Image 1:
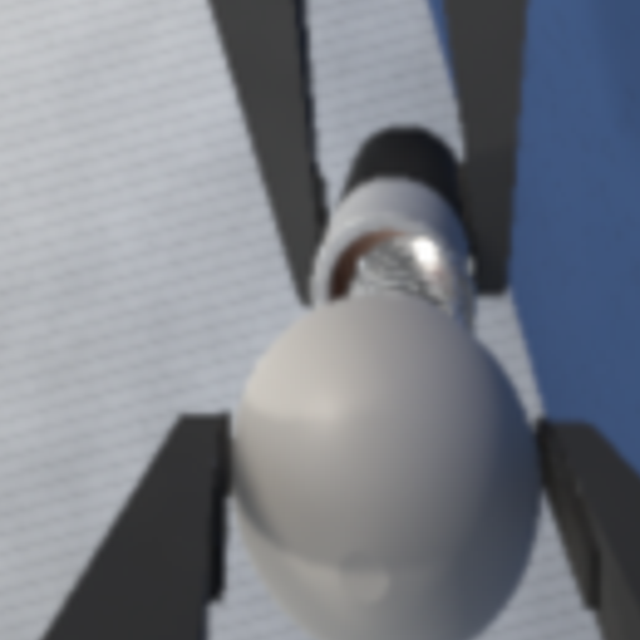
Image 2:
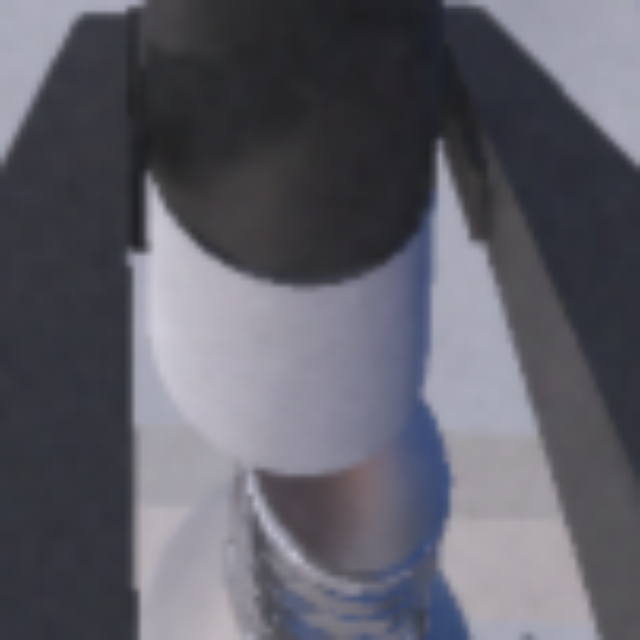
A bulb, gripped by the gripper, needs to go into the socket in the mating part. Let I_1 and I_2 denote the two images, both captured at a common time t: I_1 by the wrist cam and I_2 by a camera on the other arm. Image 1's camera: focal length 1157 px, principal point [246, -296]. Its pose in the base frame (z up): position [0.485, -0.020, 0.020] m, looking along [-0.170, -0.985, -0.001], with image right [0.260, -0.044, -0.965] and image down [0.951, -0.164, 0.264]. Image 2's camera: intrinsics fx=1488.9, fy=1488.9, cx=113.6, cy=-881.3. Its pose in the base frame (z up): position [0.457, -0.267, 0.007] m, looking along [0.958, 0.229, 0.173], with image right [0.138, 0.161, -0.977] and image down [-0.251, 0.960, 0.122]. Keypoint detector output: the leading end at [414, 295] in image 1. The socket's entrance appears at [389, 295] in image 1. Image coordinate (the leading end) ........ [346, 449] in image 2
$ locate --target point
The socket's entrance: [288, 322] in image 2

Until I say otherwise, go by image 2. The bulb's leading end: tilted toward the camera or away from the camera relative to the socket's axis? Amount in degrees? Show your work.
Leading end at [346, 449]
10 mm back along its center line: [331, 540]
If it were straight, that would be at [343, 559]
The difference has a component of 16.2 px away from the camera
At about 17.28 px/mm, that's 16.2 / 17.28 = 0.9 mm
Its tail end leans asin(0.9 / 10) = 5° that way, so its leading end points toward the camera
Answer: 5° toward
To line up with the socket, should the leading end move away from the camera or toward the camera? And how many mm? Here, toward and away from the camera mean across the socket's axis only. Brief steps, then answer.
Image 2: leading end at [346, 449], socket at [288, 322]
Image 1: leading end at [414, 295], socket at [389, 295]
Let g be the gap along the axis, d the offset away from image 2's camera, and s the offset to the right in image 2
s ≈ 3.9 mm
In image 2 it looks 6.2 mm out along the axis: 0.6 g - 0.8 d + 0.02 s = 6.2
In image 1 it looks -0.6 mm out along the axis: 0.34 g + 0.84 d - 0.42 s = -0.6
Solving: g = 7.7 mm, d = -1.9 mm
Answer: 1.9 mm away
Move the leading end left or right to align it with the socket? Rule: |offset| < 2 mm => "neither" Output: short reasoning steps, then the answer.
Leading end at [346, 449], socket at [288, 322]
Gap along the axis ≈ 7.7 mm
Pushed straight in, it lands at [348, 361]
Its miss has a component of 61.6 px right
Scale that way ≈ 15.62 px/mm
Offset = 61.6 / 15.62 = 3.9 mm
Answer: left
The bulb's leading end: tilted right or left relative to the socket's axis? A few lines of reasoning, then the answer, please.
Leading end at [346, 449]
10 mm back along its center line: [331, 540]
If it were straight, that would be at [343, 559]
The difference has a component of 12.3 px left
At about 15.12 px/mm, that's 12.3 / 15.12 = 0.8 mm
Its tail end leans asin(0.8 / 10) = 5° that way, so its leading end points right
Answer: right
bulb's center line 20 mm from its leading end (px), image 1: [395, 398]
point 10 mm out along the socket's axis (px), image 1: [384, 329]
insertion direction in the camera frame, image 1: [0.18, 0.13, 0.98]
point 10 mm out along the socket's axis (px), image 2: [286, 435]
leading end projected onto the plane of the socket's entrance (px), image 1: [417, 271]
